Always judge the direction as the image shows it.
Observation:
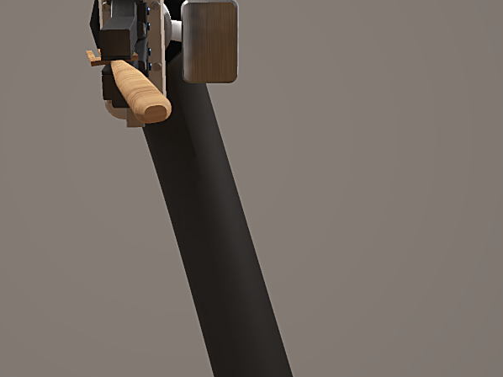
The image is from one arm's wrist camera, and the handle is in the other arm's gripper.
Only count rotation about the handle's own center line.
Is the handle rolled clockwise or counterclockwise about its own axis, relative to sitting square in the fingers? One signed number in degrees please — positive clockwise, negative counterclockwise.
-5
